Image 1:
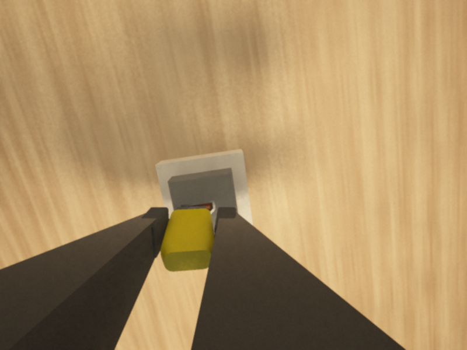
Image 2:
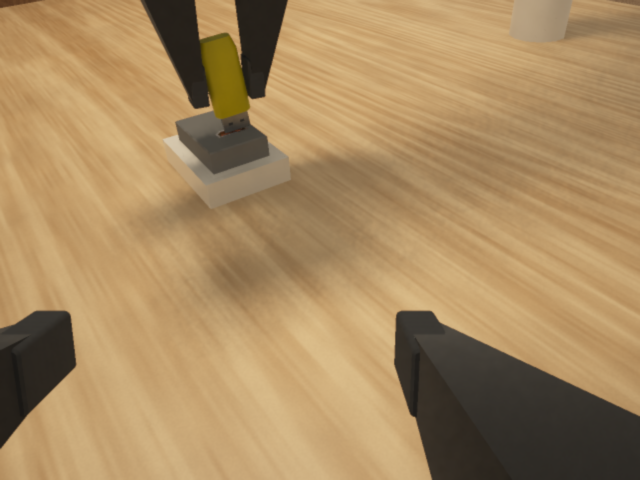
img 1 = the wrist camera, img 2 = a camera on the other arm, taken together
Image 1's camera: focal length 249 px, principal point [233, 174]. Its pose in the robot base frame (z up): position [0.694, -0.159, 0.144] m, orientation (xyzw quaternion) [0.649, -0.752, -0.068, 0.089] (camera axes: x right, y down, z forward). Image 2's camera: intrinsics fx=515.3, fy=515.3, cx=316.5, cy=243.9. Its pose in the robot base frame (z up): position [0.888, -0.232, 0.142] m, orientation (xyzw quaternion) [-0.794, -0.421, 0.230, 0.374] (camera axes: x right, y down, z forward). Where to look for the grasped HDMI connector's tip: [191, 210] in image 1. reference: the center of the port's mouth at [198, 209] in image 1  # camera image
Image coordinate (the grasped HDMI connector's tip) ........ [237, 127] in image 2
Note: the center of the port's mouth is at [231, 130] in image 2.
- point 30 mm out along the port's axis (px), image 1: [191, 237]
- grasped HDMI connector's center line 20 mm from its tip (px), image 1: [190, 226]
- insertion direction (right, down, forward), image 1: [-0.05, -0.22, 0.97]
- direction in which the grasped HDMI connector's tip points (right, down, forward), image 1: [-0.14, -0.20, 0.97]
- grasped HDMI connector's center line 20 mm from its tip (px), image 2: [227, 91]
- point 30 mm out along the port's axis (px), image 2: [221, 73]
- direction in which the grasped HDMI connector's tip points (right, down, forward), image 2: [0.13, 0.75, 0.65]
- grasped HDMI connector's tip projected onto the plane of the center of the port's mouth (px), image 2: [237, 129]
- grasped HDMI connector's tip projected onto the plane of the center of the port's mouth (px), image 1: [191, 210]
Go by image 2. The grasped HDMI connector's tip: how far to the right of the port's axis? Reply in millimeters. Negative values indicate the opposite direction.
3
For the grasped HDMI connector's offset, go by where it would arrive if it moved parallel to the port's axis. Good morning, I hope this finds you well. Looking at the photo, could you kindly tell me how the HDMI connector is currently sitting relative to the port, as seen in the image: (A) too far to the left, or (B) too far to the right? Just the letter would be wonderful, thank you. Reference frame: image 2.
B
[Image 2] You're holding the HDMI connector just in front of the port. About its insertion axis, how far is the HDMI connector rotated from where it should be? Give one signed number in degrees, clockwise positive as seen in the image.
+8.1°
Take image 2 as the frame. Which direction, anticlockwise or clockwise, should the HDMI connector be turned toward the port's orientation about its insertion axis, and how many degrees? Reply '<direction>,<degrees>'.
anticlockwise,8.1
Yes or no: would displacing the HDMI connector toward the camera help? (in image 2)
Yes
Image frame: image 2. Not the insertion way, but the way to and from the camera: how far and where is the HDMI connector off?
1 mm too far from the camera
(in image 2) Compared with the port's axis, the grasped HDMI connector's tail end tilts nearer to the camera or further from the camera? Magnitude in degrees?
2.3° nearer
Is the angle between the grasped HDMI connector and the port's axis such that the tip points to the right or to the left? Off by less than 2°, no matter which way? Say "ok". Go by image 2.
right
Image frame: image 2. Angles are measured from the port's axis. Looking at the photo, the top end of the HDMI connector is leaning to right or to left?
left
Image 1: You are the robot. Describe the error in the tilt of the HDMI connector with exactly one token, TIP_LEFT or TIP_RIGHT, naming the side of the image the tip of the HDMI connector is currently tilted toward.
TIP_LEFT
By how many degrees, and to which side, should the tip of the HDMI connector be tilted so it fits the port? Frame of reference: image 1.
4.9° to the right
